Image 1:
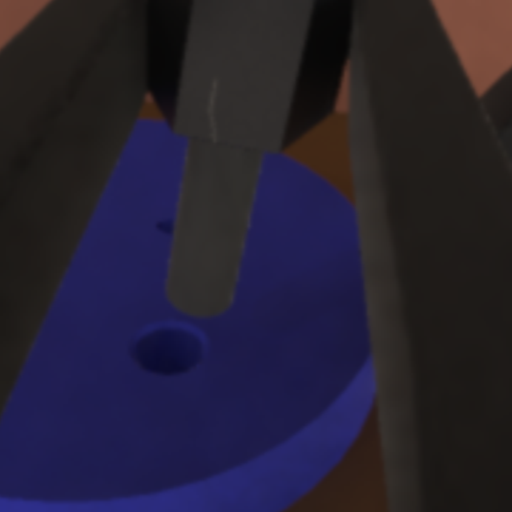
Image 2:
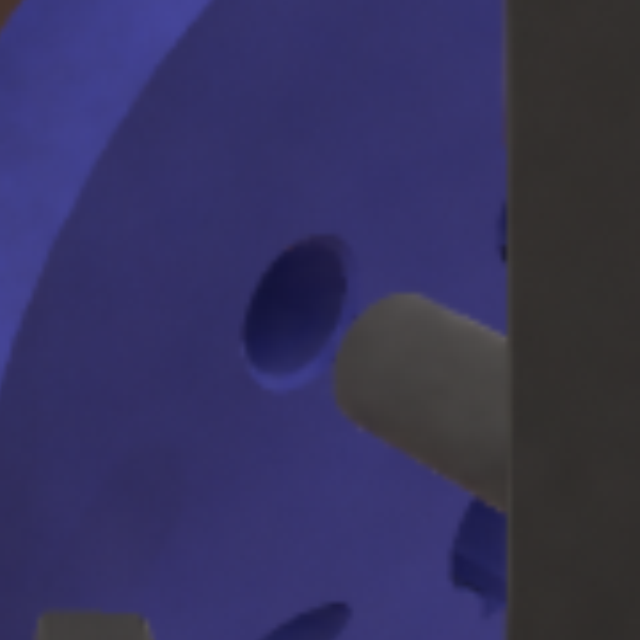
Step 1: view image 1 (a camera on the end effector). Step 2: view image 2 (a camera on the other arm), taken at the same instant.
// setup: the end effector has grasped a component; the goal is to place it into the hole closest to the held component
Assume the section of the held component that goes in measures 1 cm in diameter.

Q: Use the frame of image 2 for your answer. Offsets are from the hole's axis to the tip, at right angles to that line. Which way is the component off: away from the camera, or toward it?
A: toward

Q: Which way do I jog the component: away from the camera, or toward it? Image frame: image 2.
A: away

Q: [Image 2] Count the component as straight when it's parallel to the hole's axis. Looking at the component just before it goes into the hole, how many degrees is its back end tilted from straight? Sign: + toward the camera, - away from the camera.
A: +10°
